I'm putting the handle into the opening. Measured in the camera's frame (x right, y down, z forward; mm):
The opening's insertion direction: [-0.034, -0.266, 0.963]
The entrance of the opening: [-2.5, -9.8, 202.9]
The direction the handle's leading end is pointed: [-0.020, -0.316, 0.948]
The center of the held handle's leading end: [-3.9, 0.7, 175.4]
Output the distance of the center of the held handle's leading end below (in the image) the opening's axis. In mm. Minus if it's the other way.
+3
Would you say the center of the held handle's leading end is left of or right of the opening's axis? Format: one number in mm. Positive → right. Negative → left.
-2
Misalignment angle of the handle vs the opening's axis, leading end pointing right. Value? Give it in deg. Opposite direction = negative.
+1
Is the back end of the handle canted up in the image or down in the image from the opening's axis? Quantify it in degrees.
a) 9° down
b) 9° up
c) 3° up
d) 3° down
d
